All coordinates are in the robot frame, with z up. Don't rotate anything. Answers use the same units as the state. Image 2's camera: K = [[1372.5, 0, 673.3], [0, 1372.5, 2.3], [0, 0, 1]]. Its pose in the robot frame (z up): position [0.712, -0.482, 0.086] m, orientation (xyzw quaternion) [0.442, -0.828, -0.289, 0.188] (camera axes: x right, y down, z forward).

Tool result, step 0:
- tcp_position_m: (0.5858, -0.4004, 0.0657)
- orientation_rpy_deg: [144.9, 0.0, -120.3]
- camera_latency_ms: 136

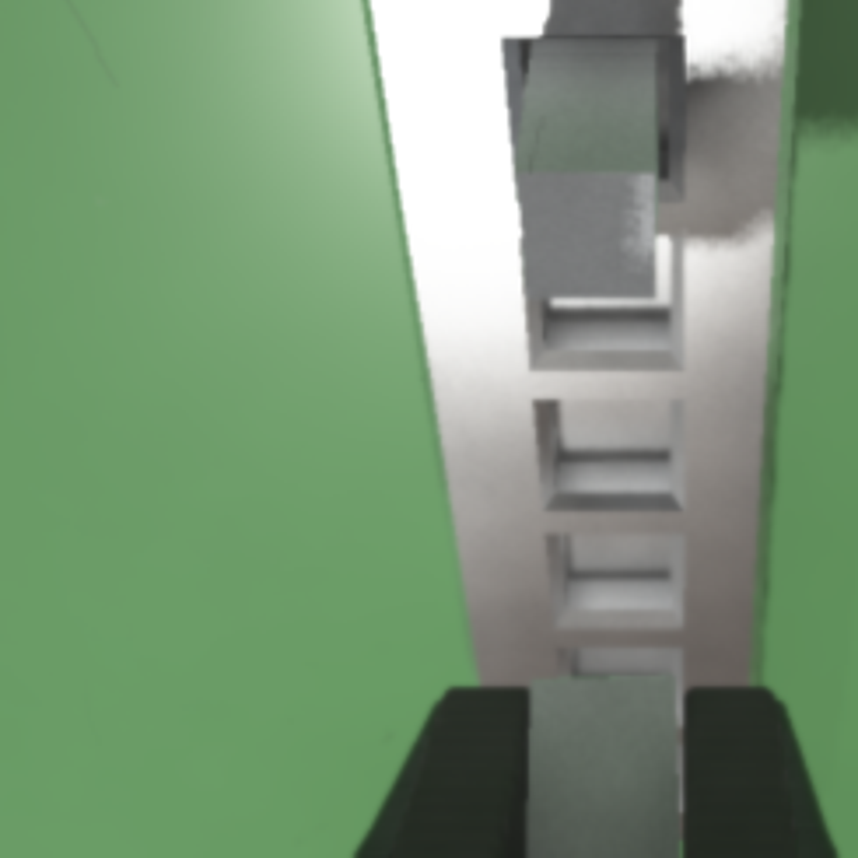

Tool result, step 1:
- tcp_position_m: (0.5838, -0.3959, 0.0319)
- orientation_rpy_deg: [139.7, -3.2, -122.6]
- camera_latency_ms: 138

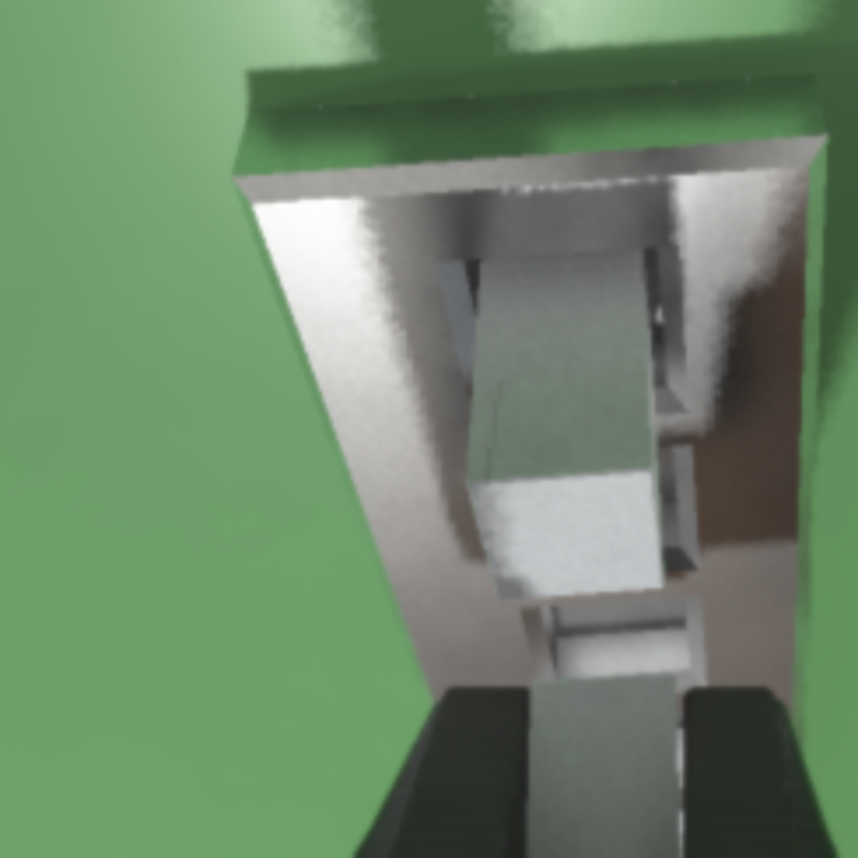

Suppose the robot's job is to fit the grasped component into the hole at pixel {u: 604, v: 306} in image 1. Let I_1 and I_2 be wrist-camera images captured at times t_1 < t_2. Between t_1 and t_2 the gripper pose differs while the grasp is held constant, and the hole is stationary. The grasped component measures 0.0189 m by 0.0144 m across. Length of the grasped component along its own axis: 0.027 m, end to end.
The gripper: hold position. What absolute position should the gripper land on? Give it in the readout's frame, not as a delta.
(0.5838, -0.3959, 0.0319)

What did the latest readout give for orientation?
[139.7, -3.2, -122.6]

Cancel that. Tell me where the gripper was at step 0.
(0.5858, -0.4004, 0.0657)

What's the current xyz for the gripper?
(0.5838, -0.3959, 0.0319)
